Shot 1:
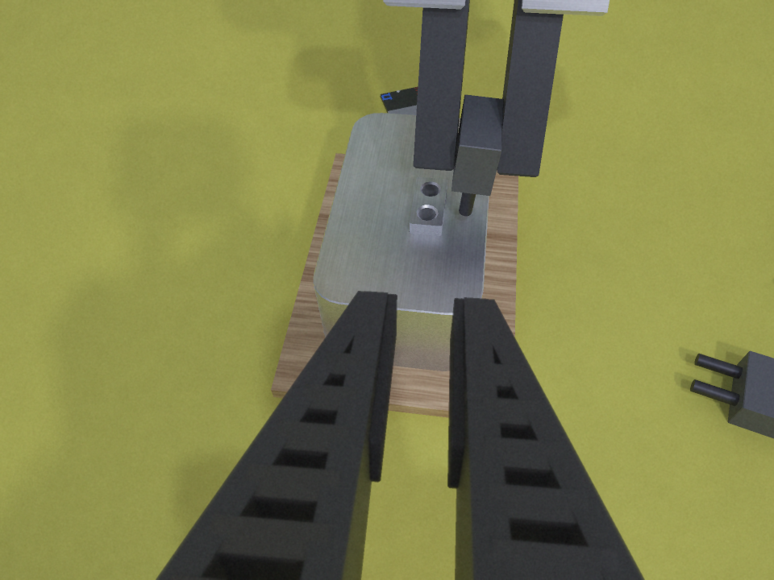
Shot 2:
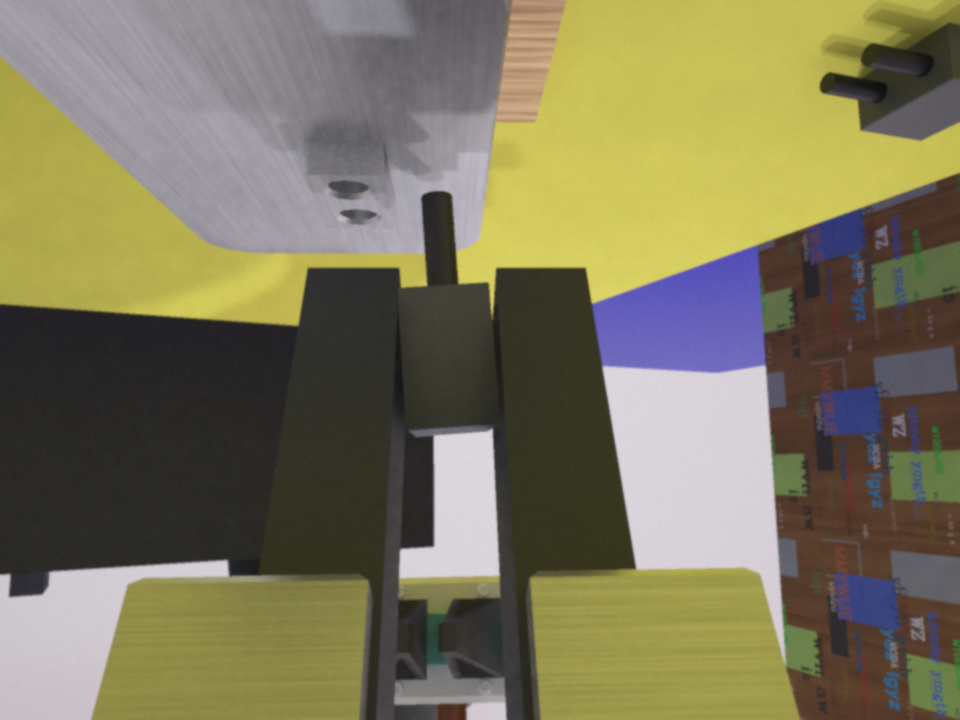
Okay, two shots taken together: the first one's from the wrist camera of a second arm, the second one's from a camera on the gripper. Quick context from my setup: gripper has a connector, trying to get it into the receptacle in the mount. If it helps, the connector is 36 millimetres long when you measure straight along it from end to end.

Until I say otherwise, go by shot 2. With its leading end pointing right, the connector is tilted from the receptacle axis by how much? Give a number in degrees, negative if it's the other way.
-3.7
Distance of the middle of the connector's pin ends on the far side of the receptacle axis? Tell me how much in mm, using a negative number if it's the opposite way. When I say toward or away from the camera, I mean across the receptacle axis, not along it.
-2.1
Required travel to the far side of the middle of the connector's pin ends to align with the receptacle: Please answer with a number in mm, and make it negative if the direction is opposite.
2.1
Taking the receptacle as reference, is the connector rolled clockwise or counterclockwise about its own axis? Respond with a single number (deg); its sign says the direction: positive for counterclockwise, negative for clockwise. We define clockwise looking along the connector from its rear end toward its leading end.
0.0
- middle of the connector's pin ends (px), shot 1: [466, 199]
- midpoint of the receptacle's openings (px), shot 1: [428, 200]
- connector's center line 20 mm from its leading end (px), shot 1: [474, 158]
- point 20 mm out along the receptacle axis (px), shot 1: [430, 159]
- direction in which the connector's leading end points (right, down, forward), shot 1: [-0.03, 0.57, 0.82]
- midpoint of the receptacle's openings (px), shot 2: [353, 204]
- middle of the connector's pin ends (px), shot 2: [437, 210]
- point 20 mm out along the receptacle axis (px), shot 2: [352, 325]
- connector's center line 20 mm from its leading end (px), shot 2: [445, 332]
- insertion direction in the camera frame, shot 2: [-0.01, -0.99, 0.14]
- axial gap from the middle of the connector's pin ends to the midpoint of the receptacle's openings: 1.3 mm
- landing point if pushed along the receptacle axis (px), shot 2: [437, 202]
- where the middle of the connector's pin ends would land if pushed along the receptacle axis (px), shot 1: [466, 201]
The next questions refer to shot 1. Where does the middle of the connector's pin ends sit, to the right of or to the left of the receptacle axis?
right
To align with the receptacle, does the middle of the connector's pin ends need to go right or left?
left
